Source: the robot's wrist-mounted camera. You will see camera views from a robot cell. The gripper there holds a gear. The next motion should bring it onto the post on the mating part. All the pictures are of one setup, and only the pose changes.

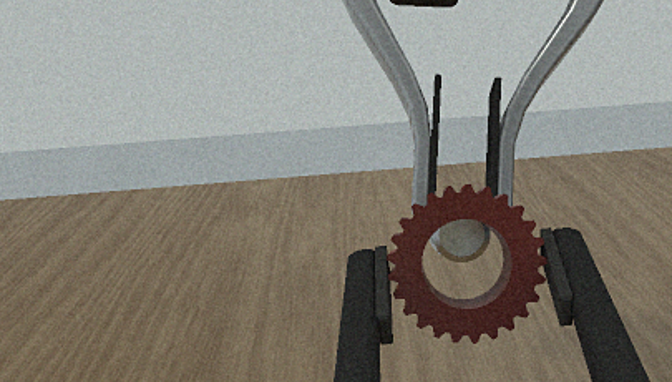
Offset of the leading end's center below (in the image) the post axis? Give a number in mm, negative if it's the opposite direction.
+4.6
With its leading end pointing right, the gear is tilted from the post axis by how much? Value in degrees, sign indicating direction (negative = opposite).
0
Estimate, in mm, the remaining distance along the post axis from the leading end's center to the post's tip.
Unclear when looking along the axis: probably 2 to 21 mm. A side view would settle it.

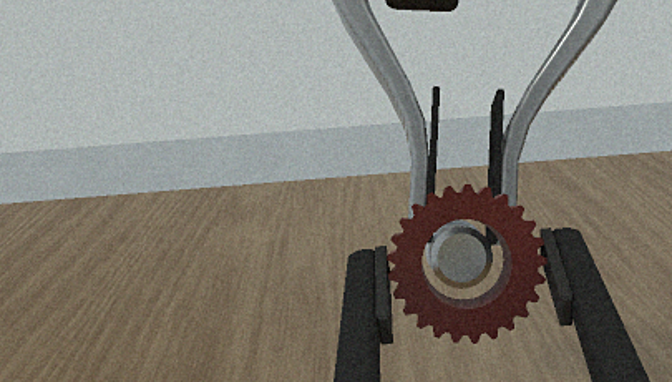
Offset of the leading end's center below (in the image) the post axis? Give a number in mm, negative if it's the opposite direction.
0.0
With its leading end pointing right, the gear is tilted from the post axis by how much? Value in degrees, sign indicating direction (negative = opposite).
0
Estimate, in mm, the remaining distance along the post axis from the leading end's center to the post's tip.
Unclear when looking along the axis: probably 0 to 9 mm. A side view would settle it.

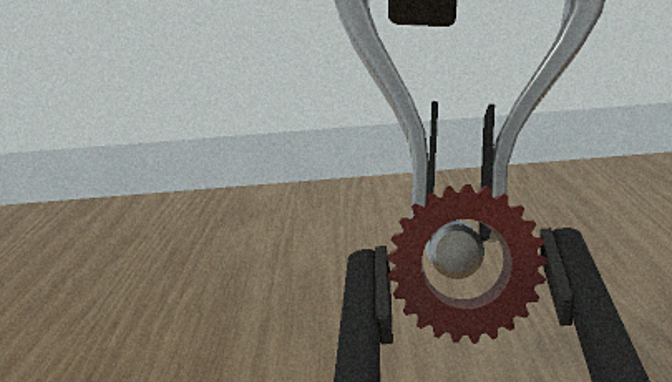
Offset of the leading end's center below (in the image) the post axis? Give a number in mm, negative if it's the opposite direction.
0.0
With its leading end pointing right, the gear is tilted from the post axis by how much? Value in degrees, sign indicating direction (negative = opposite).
0
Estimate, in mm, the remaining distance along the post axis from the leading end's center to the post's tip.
Unclear when looking along the axis: probably 13 to 33 mm. A side view would settle it.

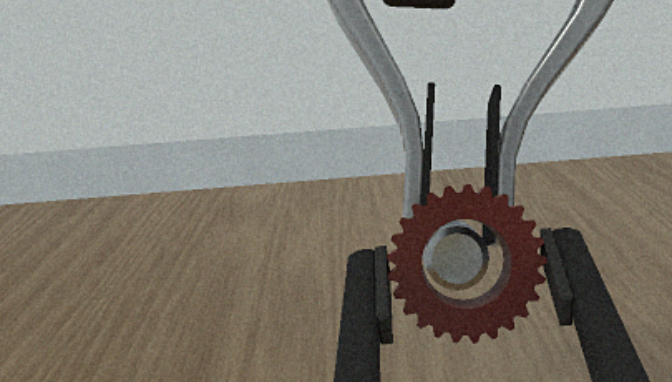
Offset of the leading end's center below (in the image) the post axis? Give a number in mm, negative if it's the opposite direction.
+0.1
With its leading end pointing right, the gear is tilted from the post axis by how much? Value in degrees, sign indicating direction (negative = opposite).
0
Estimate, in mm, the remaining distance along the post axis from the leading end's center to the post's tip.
Unclear when looking along the axis: probably 0 to 4 mm. A side view would settle it.

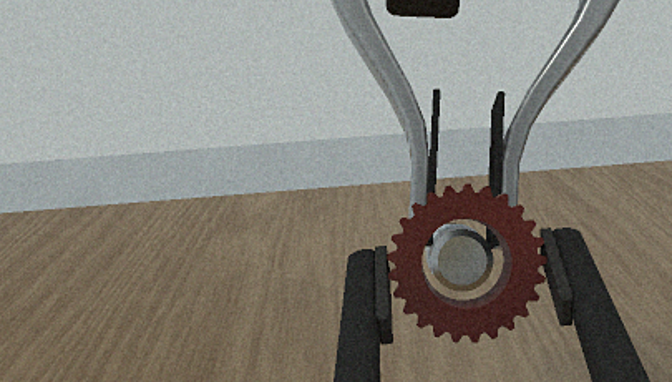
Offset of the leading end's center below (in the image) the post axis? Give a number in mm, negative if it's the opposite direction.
-0.4
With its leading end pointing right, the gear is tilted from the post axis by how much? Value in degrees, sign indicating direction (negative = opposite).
0
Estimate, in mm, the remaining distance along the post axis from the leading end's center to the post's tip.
Unclear when looking along the axis: probably 0 to 8 mm. A side view would settle it.

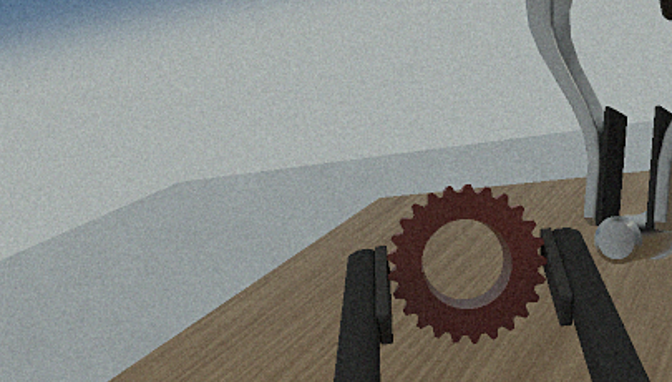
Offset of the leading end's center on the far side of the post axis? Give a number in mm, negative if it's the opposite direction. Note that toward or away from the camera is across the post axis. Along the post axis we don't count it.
+8.1
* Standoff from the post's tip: 70.2 mm

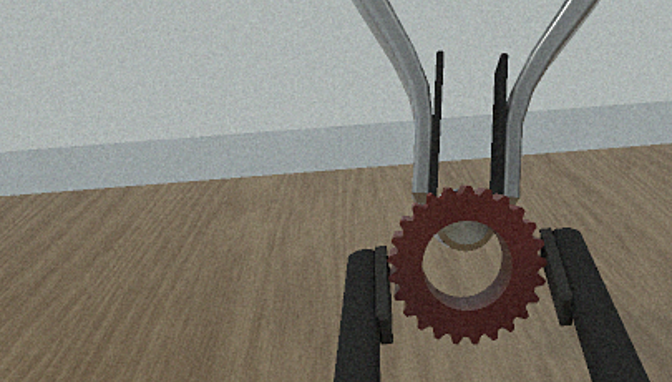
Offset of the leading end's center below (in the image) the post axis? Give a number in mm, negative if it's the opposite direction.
+7.3
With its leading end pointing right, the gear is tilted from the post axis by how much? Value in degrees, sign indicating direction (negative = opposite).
-1
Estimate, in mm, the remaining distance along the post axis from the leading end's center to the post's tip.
Unclear when looking along the axis: probably 0 to 9 mm. A side view would settle it.

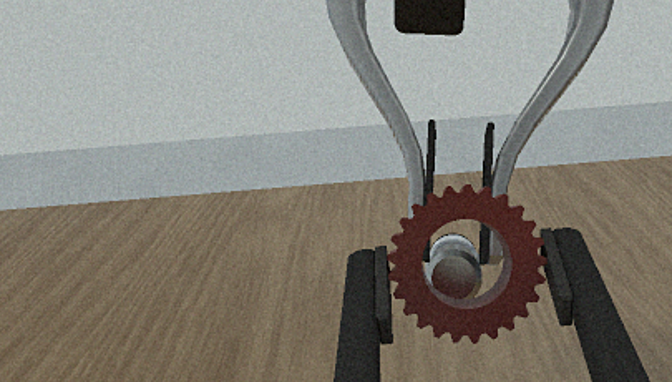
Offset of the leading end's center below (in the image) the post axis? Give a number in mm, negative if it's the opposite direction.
-5.6
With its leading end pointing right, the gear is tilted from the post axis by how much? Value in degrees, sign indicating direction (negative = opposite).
-2
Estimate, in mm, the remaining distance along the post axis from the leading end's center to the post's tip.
Unclear when looking along the axis: probably 6 to 25 mm. A side view would settle it.
